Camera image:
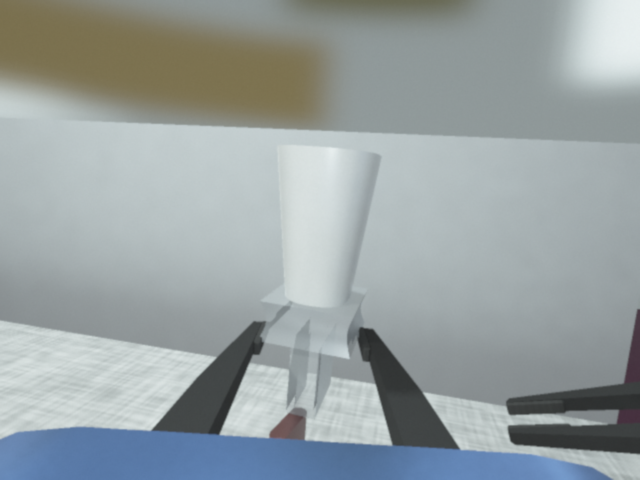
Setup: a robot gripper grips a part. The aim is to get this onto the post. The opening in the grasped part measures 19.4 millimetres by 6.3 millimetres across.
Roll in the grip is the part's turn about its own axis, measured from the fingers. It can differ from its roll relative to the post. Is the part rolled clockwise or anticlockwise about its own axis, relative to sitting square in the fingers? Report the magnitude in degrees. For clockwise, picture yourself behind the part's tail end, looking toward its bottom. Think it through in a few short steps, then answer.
Across its bottom, its midline runs from (296, 394) to (323, 400)
Square in the fingers, that would run from (295, 396) to (323, 398)
So it's rolled about 14° clockwise
So: 14° clockwise

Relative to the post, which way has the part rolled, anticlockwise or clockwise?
Anticlockwise

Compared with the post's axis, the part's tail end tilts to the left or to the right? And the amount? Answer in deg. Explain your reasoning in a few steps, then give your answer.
Bottom at (309, 397)
50 mm back along its center line: (322, 252)
If it were straight, that would be at (320, 251)
The difference has a component of 2.5 px to the right
At about 3.14 px/mm, that's 2.5 / 3.14 = 0.8 mm
Its tail end leans asin(0.8 / 50) = 1° that way, so its bottom points to the left
So: 1° right

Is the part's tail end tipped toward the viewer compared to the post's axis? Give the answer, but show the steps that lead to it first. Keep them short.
If it were straight, the part would be seen about 61° from end-on
It's seen about 59° from end-on
Its tail end leans 61 - 59 = 2° toward the viewer, so its bottom points away from the viewer
So: Yes

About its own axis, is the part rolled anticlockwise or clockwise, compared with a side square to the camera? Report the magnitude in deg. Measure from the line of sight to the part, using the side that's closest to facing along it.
13° clockwise

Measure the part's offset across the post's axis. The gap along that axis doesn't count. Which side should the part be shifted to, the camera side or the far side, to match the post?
The camera side, 14.0 mm.
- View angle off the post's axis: 58°

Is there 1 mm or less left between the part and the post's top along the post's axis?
Yes
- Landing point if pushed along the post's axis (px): (309, 399)
